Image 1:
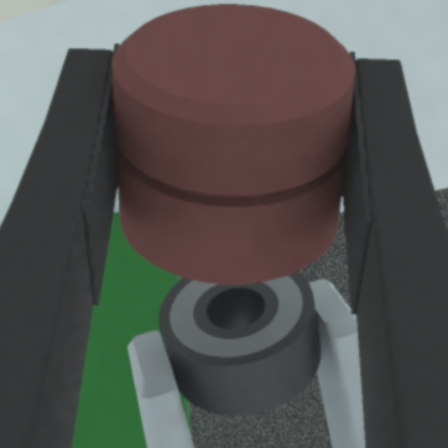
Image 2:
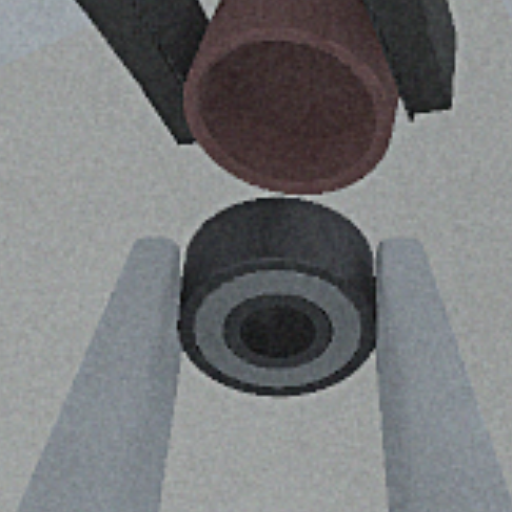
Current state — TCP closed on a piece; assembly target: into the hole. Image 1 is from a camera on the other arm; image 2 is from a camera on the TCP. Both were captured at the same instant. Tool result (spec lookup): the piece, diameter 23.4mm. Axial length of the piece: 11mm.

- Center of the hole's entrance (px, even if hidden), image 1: (229, 215)
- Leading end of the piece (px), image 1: (235, 307)
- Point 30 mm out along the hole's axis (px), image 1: (224, 379)
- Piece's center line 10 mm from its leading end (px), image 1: (245, 355)
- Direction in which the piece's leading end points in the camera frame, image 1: [-0.14, -0.80, -0.58]
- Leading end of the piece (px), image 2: (279, 268)
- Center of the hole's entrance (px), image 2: (286, 117)
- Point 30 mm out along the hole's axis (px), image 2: (238, 276)
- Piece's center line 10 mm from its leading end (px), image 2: (277, 328)
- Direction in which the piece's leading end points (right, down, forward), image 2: [0.00, -0.62, 0.78]
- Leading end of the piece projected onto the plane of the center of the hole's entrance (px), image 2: (310, 155)
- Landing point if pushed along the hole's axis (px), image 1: (240, 185)

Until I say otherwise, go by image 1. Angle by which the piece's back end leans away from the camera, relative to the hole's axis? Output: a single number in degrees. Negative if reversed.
1

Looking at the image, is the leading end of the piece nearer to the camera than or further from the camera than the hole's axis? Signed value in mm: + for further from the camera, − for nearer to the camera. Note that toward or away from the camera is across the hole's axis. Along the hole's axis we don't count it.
6.8

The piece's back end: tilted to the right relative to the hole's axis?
Yes

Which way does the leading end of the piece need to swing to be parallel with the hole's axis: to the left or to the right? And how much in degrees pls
Right, 10°

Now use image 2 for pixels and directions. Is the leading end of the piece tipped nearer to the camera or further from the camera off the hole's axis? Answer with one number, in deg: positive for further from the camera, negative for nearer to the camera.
4

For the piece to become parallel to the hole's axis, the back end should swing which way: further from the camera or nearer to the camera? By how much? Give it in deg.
Further, 4°

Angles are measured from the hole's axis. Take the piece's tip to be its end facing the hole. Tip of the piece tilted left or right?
Left

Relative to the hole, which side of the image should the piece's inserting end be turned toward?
Right
